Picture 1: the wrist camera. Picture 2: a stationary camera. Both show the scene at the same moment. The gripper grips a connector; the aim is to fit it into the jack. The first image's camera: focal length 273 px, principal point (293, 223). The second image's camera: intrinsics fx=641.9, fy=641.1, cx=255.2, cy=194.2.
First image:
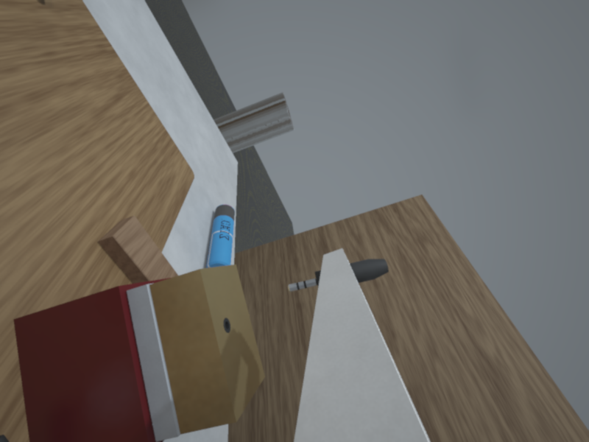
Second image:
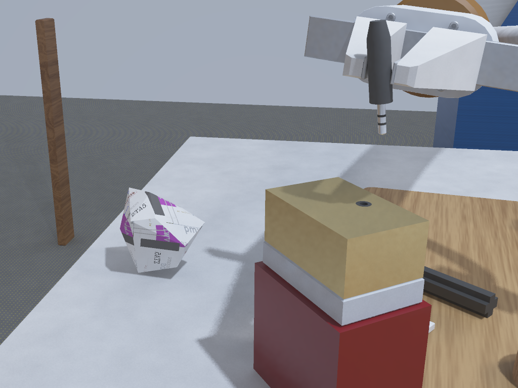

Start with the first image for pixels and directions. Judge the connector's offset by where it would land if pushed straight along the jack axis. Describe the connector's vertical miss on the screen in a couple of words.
Too far up

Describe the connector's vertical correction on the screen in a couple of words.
Move it down

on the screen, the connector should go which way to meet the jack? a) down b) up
a

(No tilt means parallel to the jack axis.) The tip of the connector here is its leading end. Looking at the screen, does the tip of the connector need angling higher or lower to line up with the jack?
Lower

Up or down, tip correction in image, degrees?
Down 2.5°

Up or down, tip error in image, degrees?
Up 2.5°

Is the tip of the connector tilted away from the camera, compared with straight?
No

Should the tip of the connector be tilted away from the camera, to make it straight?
Yes
